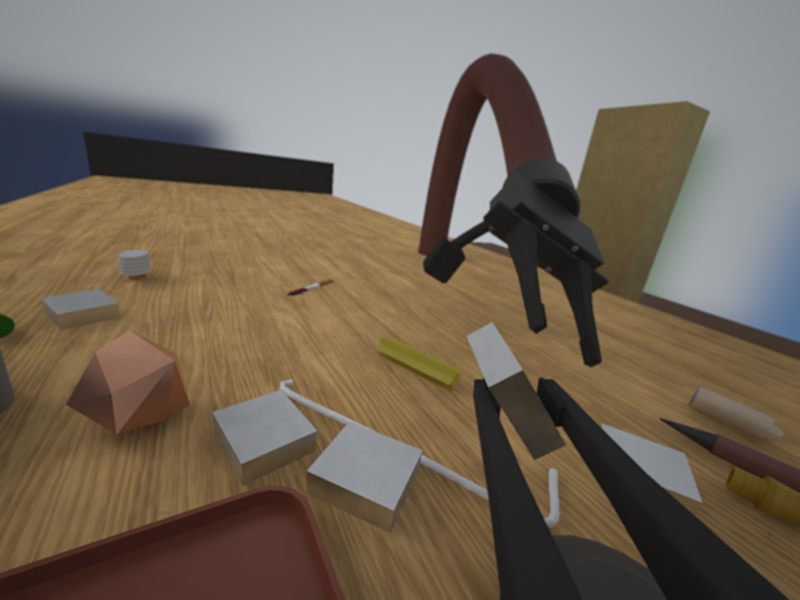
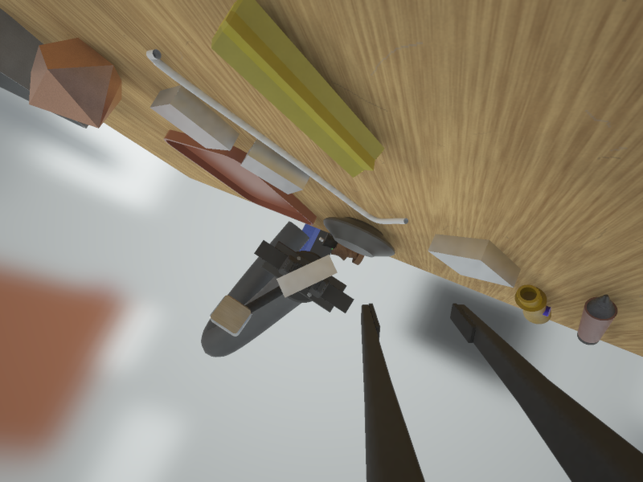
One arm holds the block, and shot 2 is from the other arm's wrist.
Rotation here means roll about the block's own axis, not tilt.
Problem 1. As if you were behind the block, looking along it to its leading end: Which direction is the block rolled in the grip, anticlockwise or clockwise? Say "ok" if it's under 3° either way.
Anticlockwise

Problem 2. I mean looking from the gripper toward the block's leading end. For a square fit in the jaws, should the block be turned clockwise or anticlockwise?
Clockwise

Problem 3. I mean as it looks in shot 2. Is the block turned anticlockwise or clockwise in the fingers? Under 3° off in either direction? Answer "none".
Clockwise

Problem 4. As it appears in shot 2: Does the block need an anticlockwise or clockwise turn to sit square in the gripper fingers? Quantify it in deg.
Anticlockwise, 32°
